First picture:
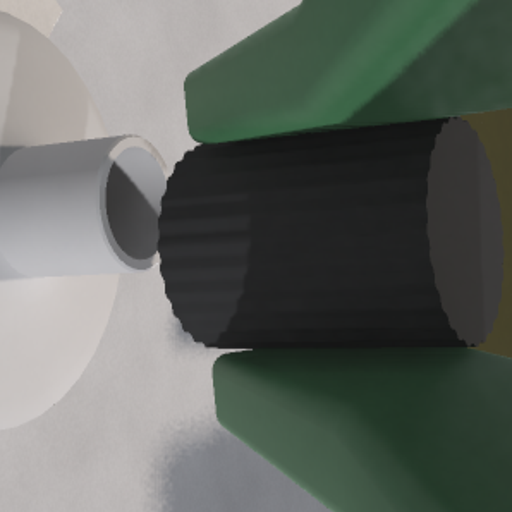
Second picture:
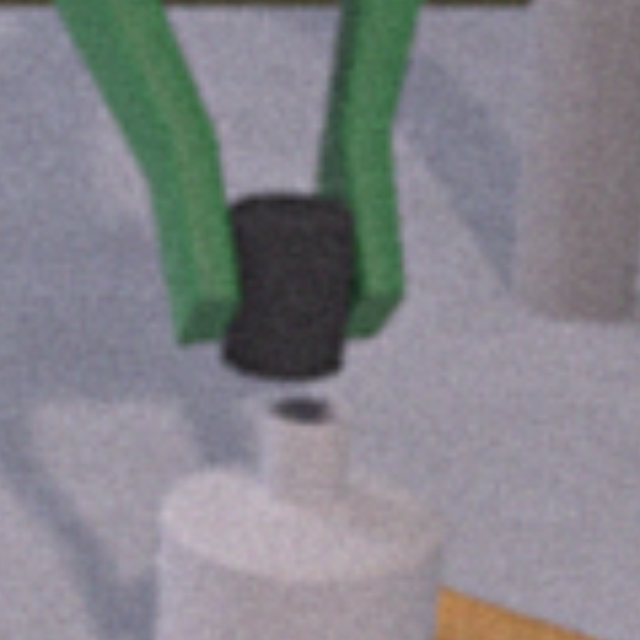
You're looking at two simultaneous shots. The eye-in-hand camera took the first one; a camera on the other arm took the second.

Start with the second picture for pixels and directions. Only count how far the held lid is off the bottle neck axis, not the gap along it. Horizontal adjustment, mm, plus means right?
5 mm
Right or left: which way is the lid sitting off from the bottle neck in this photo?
left
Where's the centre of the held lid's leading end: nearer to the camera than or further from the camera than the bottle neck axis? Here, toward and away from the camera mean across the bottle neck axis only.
Nearer
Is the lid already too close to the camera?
Yes
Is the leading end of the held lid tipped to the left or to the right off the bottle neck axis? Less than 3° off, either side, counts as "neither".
neither
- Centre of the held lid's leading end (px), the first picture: (213, 245)
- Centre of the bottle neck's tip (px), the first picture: (139, 202)
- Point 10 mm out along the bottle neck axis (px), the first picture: (222, 195)
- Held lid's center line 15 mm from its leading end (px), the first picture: (353, 237)
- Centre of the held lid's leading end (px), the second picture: (282, 361)
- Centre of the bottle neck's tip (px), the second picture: (308, 411)
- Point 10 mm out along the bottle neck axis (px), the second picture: (312, 354)
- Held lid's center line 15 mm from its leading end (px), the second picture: (287, 273)
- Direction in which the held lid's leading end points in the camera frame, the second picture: [-0.03, 0.95, 0.30]
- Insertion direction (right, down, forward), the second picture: [-0.03, 0.95, 0.30]
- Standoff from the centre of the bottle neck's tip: 9 mm
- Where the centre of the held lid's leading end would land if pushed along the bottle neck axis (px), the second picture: (279, 411)
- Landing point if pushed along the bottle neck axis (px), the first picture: (140, 249)
